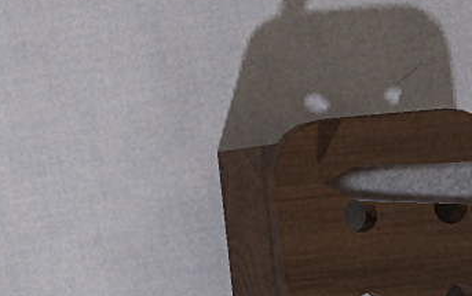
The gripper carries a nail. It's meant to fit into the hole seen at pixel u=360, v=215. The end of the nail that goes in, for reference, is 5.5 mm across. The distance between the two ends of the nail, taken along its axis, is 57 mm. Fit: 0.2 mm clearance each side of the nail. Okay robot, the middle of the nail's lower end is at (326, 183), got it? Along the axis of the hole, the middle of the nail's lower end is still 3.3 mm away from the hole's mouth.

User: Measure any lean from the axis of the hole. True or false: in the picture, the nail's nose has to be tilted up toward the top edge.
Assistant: False
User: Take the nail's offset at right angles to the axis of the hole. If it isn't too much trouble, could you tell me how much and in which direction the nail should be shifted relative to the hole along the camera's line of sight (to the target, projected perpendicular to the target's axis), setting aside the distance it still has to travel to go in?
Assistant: 8.2 mm away from the camera
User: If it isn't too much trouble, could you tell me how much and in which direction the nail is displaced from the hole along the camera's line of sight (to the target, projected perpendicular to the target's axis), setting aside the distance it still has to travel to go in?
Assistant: 8.2 mm toward the camera
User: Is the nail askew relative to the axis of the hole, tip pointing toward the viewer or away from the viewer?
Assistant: Away
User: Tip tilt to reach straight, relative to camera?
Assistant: 3° toward the camera.
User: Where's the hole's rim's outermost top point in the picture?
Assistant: (359, 197)
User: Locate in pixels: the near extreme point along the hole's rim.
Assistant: (343, 215)
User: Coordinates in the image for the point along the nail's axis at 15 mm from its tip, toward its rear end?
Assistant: (394, 183)
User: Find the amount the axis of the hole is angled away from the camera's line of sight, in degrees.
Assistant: 38
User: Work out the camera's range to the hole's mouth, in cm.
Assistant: 16.3 cm
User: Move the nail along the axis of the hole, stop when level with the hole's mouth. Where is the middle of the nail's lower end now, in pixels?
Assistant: (312, 183)
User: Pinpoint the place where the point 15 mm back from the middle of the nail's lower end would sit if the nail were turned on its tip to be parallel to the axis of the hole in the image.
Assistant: (399, 179)
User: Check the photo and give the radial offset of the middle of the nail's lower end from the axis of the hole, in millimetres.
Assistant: 9.9
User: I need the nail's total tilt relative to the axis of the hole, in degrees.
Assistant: 4
